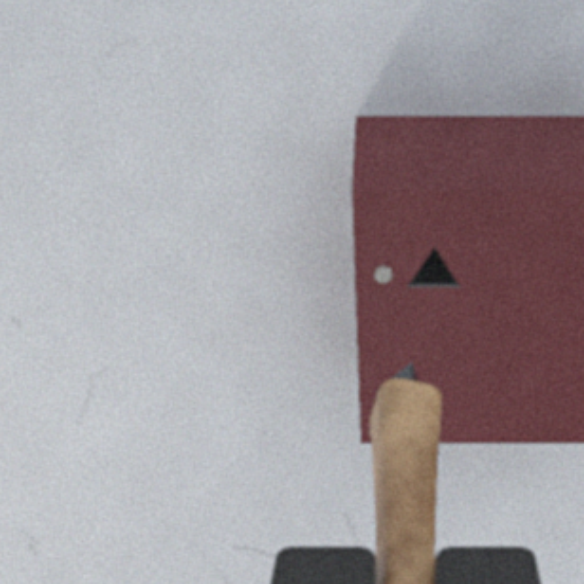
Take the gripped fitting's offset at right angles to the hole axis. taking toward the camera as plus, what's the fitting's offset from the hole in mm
-2.0 mm

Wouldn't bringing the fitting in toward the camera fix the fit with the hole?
Yes

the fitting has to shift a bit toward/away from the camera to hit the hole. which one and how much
toward, 2.0 mm

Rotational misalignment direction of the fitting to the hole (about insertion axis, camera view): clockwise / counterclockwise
clockwise

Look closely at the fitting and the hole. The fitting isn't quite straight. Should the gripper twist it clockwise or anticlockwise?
anticlockwise

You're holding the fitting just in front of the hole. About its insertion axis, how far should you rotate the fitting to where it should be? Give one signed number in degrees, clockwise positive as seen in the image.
-14.3°

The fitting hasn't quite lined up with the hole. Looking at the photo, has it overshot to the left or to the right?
It has overshot to the left.

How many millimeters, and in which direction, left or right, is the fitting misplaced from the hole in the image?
3.4 mm, left
